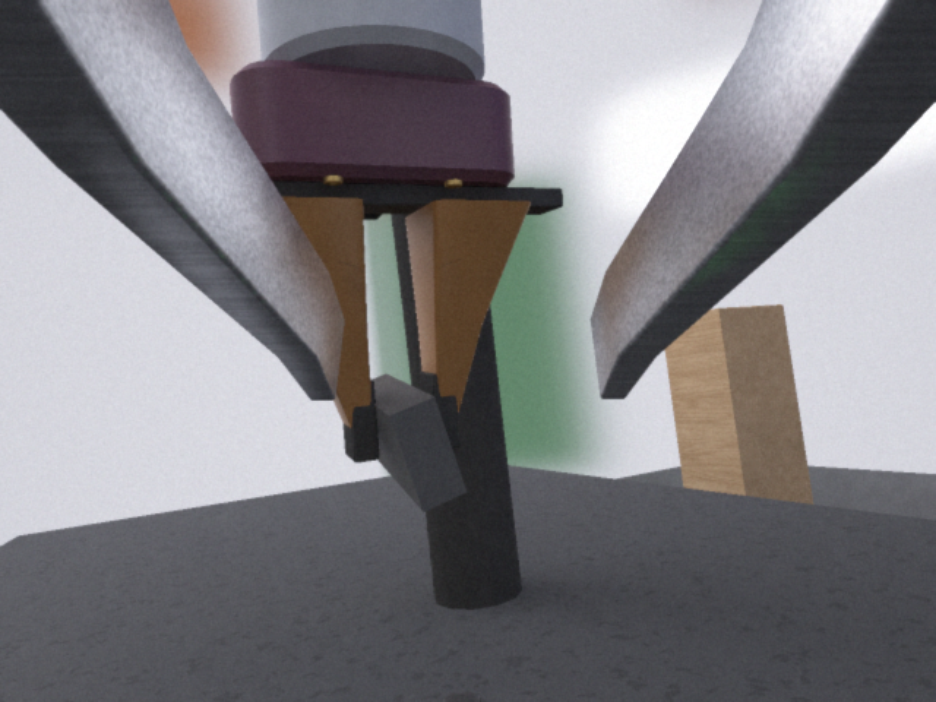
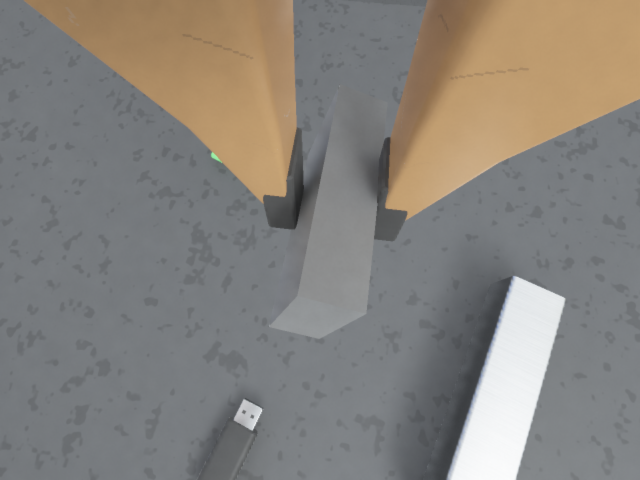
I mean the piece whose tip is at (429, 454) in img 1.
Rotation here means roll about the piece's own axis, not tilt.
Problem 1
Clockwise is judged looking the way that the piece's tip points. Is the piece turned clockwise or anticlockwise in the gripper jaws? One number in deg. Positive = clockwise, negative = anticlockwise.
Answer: +16
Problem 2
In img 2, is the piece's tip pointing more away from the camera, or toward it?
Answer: Away
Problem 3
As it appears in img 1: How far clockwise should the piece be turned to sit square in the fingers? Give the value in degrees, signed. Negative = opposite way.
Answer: +16
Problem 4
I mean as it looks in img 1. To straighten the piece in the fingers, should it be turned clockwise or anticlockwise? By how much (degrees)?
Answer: Clockwise, 16°
